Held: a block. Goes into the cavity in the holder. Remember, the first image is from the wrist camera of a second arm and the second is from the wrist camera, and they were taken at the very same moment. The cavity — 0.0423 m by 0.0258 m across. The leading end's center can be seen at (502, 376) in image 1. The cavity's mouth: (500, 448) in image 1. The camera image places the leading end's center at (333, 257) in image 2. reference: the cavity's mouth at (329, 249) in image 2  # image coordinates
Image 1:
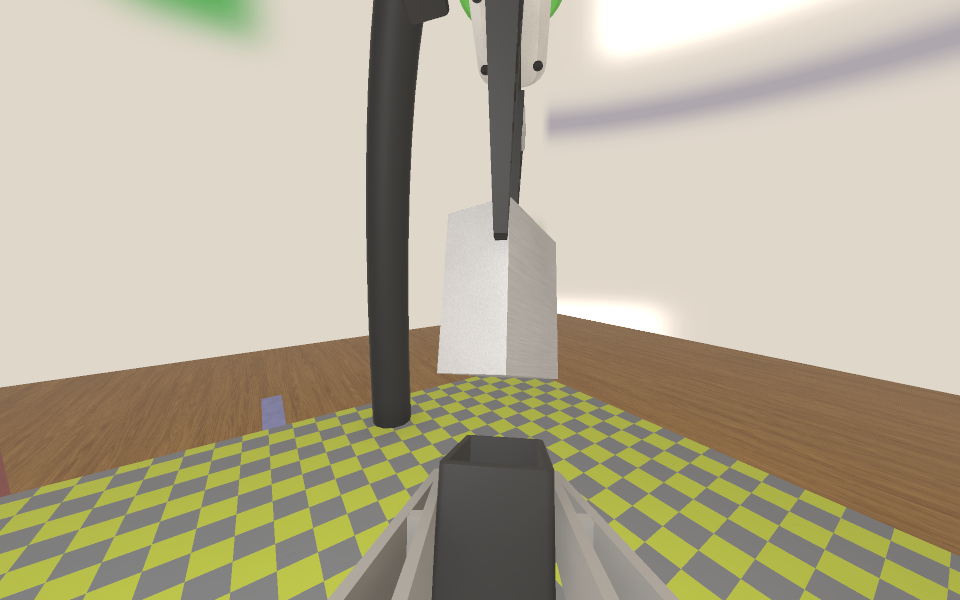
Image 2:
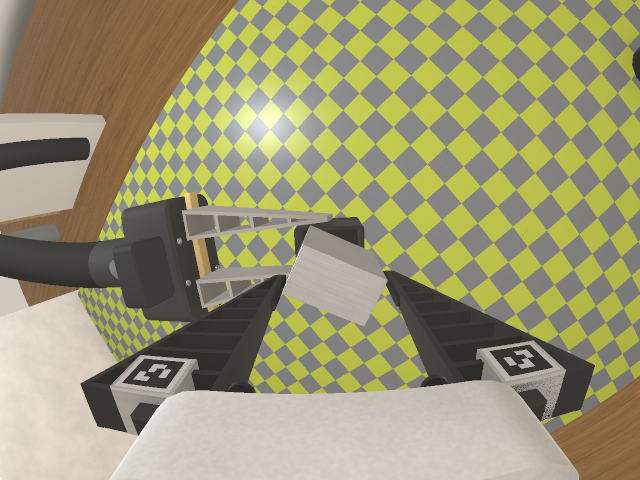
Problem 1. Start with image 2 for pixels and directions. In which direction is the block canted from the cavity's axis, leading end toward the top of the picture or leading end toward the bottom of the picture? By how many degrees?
0.0 degrees
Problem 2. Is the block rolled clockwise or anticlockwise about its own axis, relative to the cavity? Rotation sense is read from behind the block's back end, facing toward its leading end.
clockwise
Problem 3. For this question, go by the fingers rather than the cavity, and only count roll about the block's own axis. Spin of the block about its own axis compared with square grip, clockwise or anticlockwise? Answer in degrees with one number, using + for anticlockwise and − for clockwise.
-25.9
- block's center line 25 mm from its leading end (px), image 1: (504, 306)
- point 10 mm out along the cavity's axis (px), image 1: (501, 416)
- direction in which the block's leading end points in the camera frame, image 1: [-0.04, 0.97, -0.24]
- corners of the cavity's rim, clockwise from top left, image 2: (297, 231), (360, 228), (361, 266), (299, 268)
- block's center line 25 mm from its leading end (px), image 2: (333, 268)
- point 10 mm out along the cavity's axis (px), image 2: (329, 252)
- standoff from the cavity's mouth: 22.9 mm
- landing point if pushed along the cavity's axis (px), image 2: (333, 249)
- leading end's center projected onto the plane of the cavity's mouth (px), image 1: (501, 446)
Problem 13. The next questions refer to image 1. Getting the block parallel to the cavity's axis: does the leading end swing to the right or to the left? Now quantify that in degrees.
0.0 degrees
